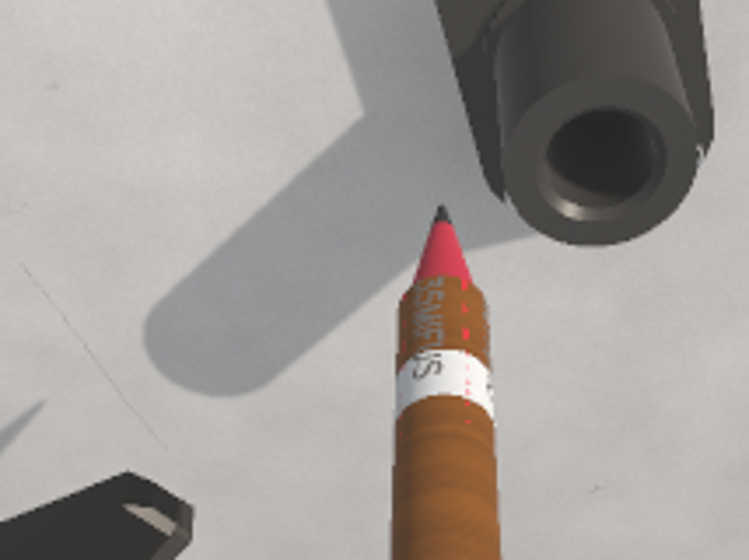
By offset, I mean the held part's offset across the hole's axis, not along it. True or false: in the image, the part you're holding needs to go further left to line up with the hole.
False
